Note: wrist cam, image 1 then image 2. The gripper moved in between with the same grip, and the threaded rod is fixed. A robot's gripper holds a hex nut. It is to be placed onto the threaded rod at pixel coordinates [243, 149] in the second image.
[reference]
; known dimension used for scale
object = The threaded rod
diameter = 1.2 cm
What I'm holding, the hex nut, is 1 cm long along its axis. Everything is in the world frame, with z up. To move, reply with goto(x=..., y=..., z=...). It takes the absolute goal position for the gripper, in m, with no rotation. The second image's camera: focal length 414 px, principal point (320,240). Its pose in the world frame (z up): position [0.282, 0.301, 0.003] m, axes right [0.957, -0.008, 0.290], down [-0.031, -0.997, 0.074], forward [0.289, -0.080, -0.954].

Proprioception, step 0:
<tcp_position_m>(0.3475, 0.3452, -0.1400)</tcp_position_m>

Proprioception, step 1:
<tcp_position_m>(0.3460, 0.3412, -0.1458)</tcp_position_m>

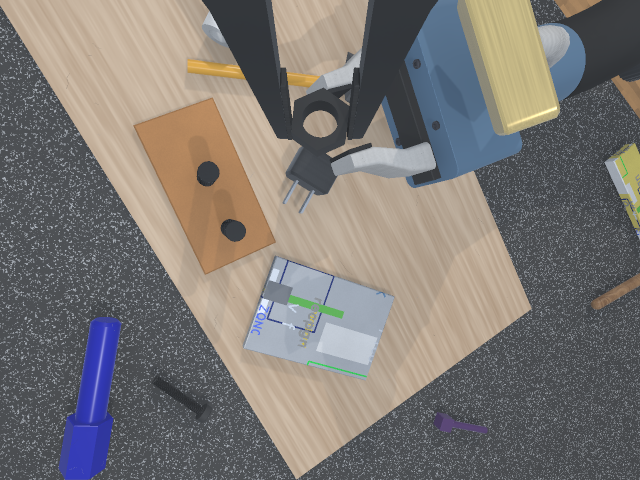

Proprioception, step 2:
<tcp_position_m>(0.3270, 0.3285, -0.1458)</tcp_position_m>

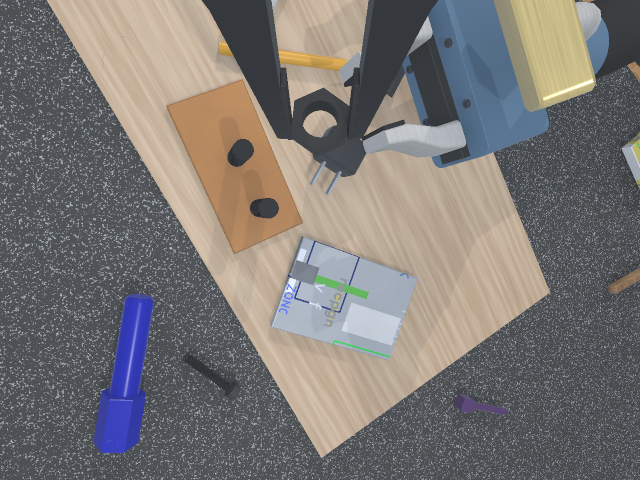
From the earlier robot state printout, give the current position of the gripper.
(0.3270, 0.3285, -0.1458)
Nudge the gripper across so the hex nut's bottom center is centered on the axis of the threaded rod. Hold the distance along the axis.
goto(x=0.3085, y=0.3313, z=-0.1458)
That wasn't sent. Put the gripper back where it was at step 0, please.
goto(x=0.3475, y=0.3452, z=-0.1400)
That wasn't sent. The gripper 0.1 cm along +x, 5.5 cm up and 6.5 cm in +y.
goto(x=0.3280, y=0.3935, z=-0.0908)
